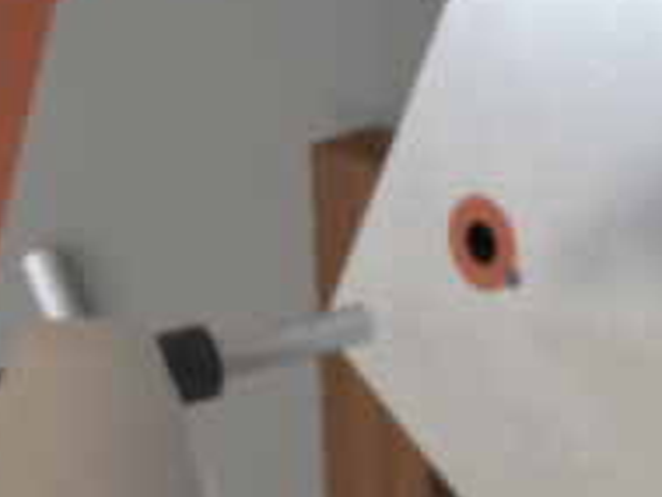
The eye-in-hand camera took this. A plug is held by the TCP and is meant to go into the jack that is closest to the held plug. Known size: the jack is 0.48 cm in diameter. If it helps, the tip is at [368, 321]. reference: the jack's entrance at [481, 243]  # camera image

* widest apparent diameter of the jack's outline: 48 px
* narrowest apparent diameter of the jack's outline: 31 px
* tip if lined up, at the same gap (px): [373, 274]

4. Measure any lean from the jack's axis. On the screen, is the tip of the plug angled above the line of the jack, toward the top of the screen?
No

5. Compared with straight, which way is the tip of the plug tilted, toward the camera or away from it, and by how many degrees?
Toward the camera, 5°
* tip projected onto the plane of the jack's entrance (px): [474, 290]
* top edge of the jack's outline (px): [474, 220]
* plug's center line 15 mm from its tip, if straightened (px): [241, 359]
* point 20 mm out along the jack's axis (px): [320, 289]

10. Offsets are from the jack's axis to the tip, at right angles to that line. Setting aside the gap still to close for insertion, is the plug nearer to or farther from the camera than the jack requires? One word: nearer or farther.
farther

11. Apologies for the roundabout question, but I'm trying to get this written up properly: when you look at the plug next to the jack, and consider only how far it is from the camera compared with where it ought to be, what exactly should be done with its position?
Move it closer to the camera
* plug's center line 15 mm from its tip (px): [233, 354]
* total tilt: 6 deg
